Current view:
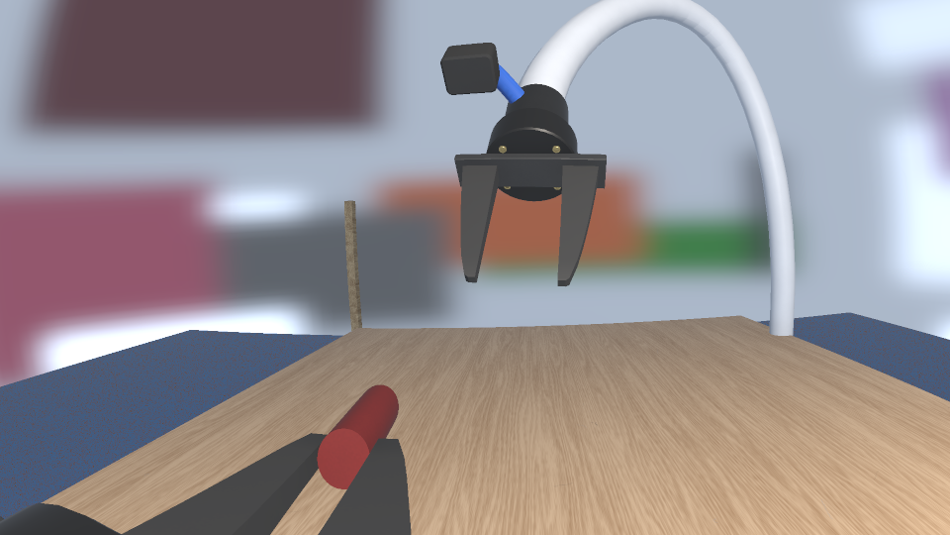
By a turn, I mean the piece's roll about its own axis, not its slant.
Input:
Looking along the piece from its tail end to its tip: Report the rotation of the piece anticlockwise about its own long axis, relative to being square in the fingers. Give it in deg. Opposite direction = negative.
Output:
-21

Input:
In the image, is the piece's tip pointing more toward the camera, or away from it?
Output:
Away
